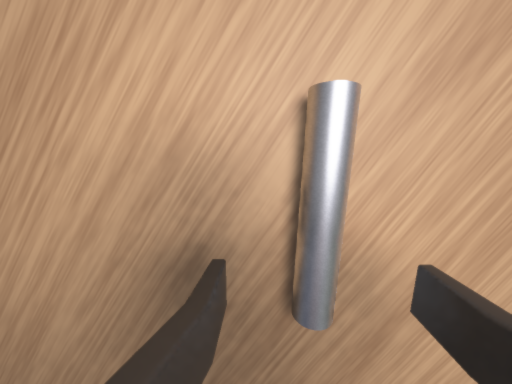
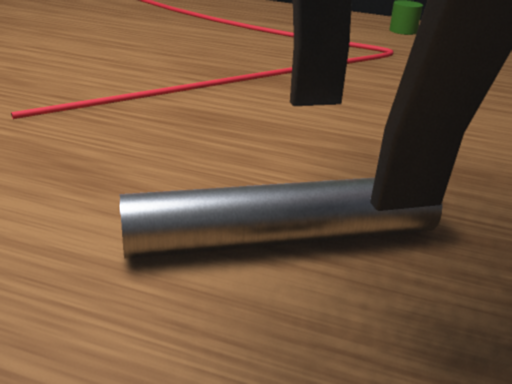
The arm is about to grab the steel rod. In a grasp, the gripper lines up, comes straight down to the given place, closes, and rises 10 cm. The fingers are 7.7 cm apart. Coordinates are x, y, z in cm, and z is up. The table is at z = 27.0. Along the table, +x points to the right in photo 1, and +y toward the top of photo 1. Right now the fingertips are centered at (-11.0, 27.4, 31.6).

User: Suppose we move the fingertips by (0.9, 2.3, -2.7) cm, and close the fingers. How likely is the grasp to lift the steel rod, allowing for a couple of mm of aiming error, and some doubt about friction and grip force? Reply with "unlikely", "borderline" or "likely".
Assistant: borderline

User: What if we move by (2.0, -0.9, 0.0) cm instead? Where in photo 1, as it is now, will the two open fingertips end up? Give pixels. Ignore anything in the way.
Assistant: (273, 302) and (460, 308)
